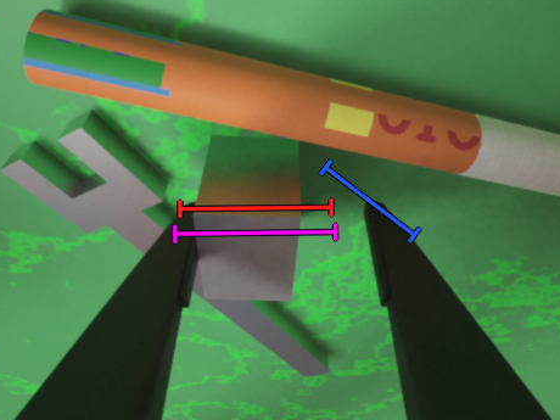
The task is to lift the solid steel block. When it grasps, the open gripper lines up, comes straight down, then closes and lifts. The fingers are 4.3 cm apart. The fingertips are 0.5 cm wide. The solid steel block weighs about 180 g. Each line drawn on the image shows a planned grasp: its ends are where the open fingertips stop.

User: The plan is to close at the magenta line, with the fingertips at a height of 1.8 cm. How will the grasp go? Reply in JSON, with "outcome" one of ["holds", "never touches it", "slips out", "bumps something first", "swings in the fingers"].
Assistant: {"outcome": "holds"}
